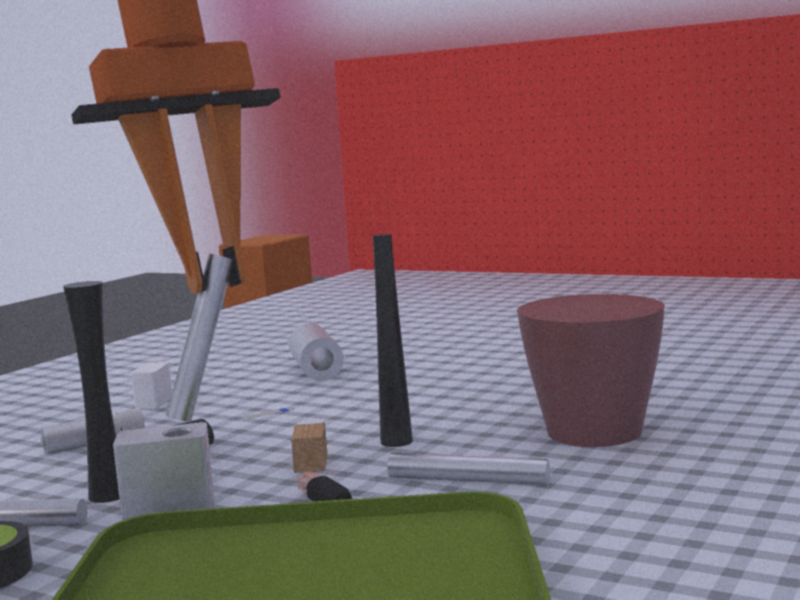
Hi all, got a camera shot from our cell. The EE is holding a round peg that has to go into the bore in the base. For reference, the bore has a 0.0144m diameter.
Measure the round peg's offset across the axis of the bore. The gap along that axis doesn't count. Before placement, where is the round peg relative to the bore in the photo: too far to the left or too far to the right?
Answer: It's too far to the right.
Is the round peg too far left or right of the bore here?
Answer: right
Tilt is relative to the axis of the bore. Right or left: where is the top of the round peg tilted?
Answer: right
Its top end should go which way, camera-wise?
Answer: Toward the camera.
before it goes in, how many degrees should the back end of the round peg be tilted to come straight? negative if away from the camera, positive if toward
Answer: +7°
